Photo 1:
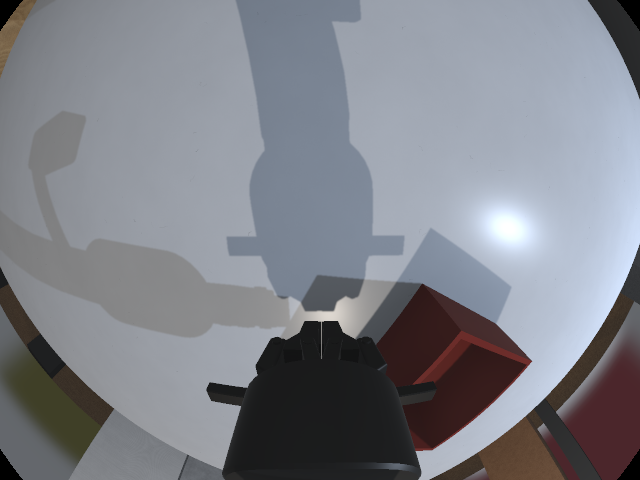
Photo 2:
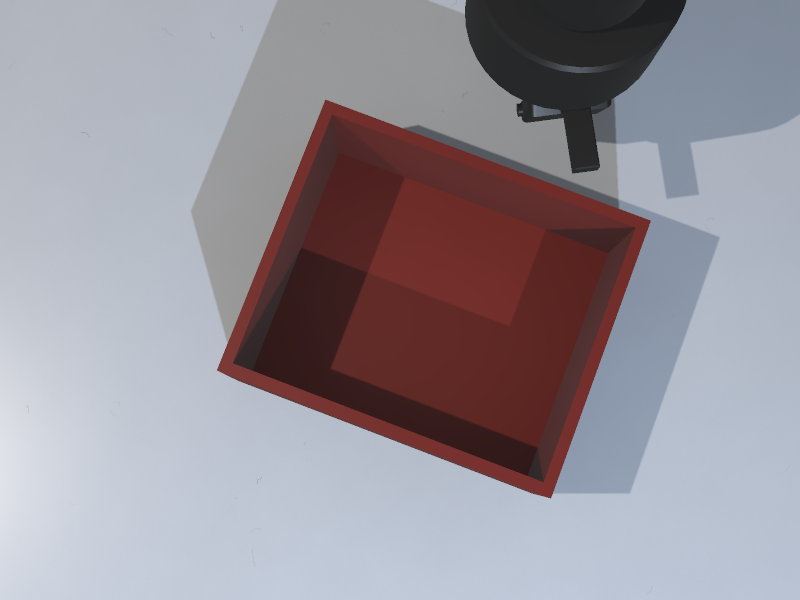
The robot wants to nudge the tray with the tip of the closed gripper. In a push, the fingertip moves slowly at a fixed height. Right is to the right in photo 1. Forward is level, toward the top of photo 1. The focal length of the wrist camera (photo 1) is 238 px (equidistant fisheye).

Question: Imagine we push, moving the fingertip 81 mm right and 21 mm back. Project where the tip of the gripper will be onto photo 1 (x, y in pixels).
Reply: [439, 351]

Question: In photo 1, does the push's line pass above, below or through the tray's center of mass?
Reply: Above it

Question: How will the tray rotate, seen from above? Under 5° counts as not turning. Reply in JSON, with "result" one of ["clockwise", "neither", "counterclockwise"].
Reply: {"result": "clockwise"}

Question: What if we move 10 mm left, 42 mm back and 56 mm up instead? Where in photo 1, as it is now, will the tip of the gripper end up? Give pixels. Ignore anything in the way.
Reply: [301, 455]

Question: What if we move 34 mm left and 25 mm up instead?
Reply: [253, 364]

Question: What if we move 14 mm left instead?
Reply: [296, 336]

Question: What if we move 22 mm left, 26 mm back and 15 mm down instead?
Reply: [289, 352]

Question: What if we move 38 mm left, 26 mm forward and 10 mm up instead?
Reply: [246, 306]

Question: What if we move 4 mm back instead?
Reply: [321, 341]

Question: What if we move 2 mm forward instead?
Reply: [321, 334]
